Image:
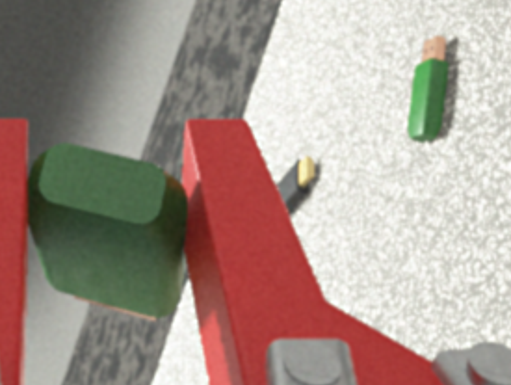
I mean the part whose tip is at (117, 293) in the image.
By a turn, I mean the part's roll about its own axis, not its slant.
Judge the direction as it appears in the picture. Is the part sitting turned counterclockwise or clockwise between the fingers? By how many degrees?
16° clockwise
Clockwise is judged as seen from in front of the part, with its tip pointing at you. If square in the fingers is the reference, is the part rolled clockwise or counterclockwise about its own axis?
Counterclockwise
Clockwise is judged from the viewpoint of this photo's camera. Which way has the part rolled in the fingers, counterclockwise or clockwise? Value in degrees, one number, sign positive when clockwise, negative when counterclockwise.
16
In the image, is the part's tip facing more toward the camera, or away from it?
Away
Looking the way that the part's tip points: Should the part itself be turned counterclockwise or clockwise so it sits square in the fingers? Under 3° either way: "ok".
Counterclockwise
